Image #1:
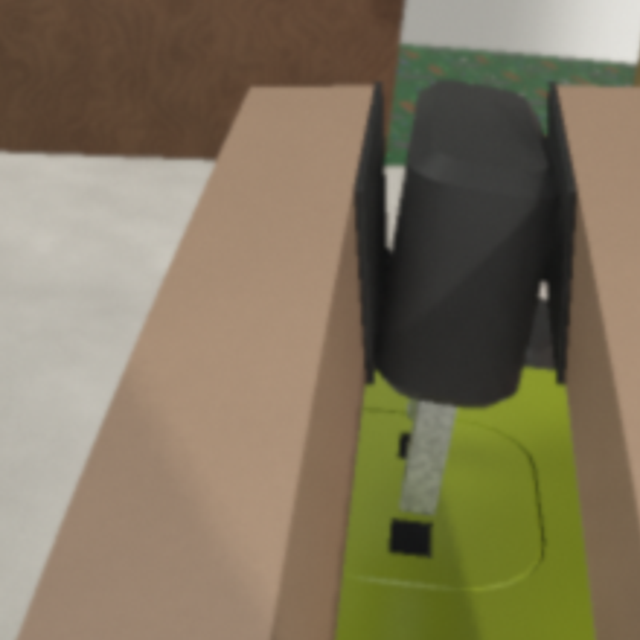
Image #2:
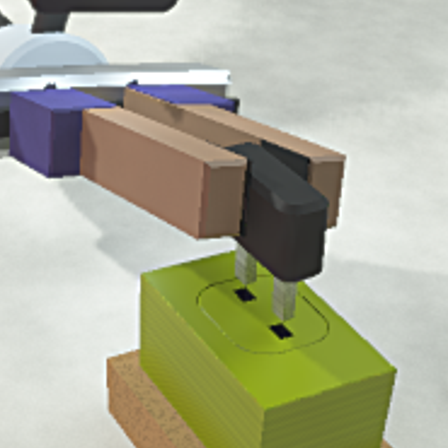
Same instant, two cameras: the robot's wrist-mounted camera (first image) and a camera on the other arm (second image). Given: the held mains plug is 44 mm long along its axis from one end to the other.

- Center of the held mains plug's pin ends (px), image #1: (419, 453)
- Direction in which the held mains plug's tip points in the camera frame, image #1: [-0.18, 0.95, 0.24]
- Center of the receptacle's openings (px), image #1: (414, 489)
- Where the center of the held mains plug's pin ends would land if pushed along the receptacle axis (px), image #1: (414, 490)
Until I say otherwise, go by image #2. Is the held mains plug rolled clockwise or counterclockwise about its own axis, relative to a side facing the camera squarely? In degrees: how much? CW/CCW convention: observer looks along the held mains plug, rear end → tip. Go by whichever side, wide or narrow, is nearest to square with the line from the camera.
33 degrees counterclockwise
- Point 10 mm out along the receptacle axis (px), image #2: (265, 286)
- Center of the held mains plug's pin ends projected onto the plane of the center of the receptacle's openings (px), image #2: (262, 312)
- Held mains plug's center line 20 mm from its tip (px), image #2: (266, 242)
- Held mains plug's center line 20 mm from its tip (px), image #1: (446, 312)
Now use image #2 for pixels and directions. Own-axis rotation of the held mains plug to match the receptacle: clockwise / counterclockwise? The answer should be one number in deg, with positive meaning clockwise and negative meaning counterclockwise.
0
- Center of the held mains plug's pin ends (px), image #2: (263, 297)
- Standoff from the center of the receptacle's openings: 5.7 mm
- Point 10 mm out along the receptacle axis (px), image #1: (423, 423)
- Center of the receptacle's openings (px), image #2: (262, 312)
